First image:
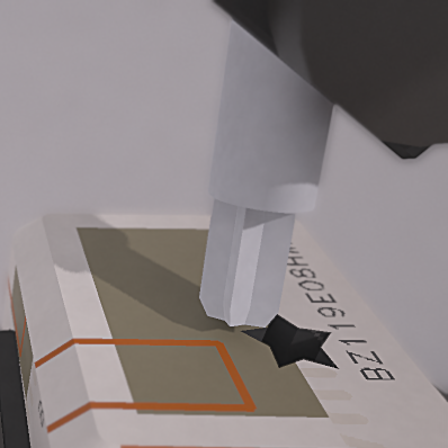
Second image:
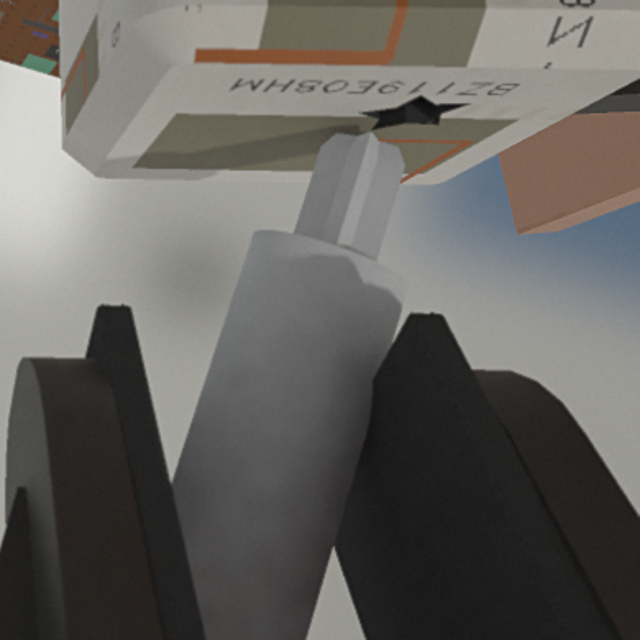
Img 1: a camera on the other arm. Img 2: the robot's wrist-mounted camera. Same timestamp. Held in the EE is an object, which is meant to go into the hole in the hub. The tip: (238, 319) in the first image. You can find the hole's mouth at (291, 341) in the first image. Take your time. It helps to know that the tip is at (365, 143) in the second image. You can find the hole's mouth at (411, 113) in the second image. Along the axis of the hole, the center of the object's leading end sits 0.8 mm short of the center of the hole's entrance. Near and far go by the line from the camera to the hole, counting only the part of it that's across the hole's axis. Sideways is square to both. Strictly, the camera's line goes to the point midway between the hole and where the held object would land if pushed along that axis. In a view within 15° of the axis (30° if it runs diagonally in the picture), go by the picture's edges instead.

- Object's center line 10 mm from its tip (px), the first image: (261, 177)
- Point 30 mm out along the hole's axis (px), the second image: (464, 613)
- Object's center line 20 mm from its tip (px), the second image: (278, 425)
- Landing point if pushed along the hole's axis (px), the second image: (364, 131)
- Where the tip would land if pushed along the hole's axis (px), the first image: (234, 328)
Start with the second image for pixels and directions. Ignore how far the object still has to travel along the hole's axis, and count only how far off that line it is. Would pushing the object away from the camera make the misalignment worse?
Yes
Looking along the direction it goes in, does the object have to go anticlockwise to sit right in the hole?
Yes
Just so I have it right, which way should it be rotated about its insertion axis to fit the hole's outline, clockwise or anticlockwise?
Anticlockwise
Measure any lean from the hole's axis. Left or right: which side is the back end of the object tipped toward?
Left
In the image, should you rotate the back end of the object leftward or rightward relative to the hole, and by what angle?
Rightward, 18°
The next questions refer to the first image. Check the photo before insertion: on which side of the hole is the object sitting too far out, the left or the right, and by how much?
The left, 3.6 mm
